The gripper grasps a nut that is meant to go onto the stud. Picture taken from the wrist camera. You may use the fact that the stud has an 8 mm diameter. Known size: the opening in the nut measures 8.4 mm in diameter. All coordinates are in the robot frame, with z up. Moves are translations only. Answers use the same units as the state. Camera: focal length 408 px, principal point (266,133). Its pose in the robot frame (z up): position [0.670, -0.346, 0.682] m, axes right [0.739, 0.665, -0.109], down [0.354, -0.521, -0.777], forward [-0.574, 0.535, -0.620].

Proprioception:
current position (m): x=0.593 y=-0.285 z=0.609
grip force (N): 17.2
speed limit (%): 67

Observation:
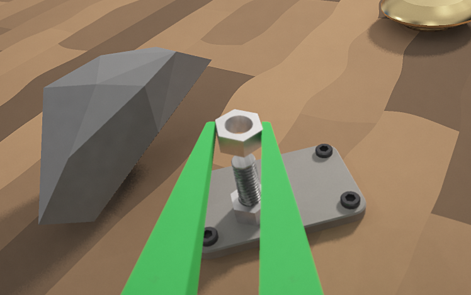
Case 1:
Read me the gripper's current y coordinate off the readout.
-0.285
